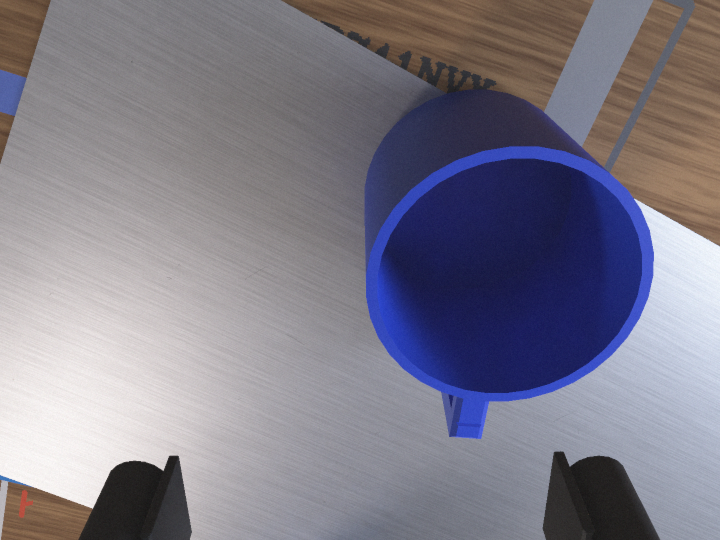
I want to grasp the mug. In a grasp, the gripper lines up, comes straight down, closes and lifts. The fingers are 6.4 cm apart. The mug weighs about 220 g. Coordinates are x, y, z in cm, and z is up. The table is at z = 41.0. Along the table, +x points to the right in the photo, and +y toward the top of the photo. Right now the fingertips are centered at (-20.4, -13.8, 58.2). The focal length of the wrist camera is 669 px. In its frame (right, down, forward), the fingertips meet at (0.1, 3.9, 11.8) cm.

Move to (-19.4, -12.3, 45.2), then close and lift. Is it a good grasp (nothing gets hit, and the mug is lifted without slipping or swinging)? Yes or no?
Yes

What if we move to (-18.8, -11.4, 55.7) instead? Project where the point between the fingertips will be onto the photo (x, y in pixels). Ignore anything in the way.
(445, 301)

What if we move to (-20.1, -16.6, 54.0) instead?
(374, 453)
